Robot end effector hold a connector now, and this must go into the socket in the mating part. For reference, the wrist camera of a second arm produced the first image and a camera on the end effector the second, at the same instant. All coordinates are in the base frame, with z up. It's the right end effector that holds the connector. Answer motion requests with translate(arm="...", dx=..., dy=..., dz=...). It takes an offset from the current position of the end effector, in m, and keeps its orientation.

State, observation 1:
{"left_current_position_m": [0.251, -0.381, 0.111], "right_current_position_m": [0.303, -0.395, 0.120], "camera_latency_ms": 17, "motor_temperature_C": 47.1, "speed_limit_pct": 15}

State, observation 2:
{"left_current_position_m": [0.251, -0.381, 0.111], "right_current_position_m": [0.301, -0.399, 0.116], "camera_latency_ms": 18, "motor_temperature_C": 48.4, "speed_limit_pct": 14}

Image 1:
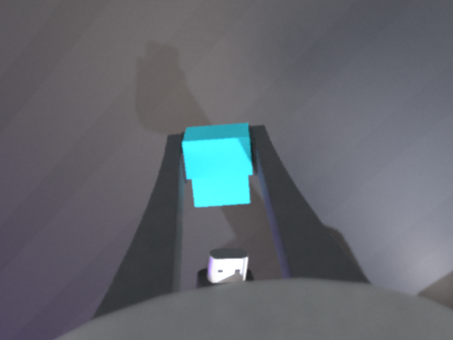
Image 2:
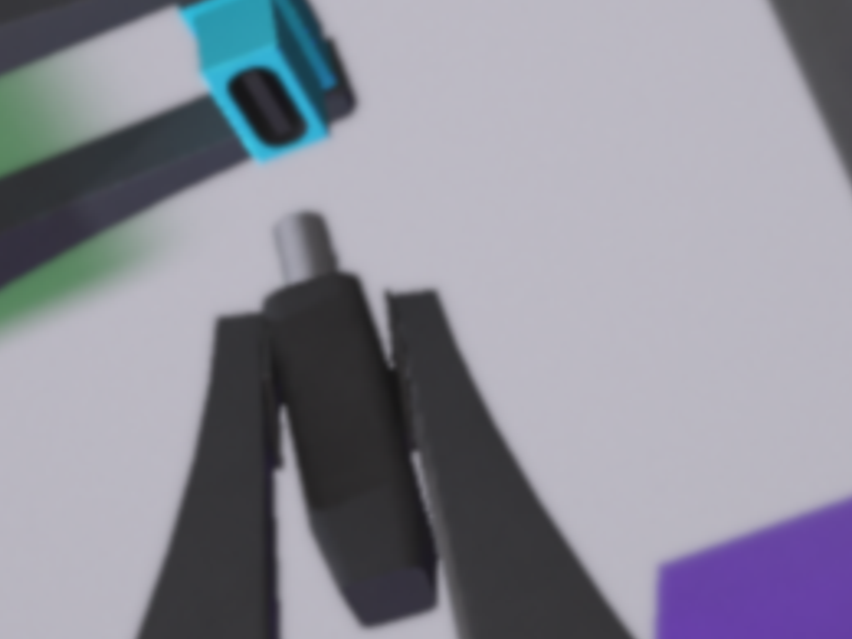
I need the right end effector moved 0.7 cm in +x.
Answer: translate(arm="right", dx=0.007, dy=0.000, dz=0.000)
